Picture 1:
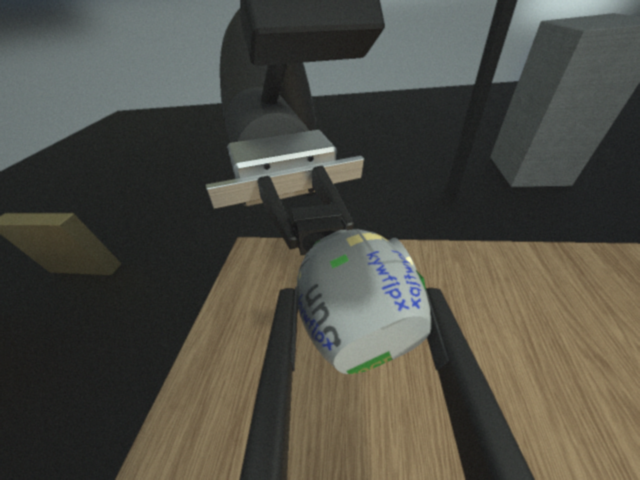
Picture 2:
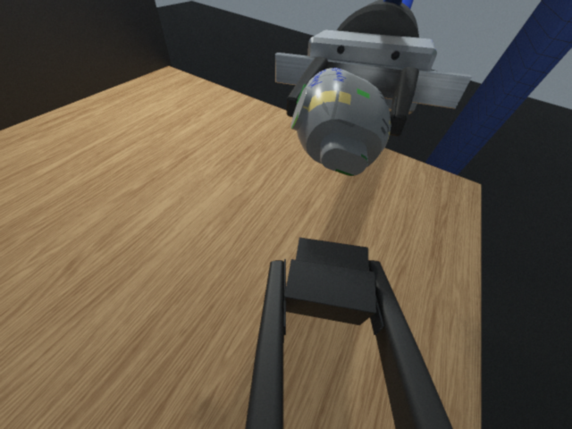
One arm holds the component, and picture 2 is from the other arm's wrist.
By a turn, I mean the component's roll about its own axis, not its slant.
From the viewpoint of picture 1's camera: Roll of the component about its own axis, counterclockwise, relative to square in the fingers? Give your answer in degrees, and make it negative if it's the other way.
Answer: +22

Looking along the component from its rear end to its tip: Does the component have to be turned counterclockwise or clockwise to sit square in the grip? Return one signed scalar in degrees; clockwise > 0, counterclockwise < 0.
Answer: +22
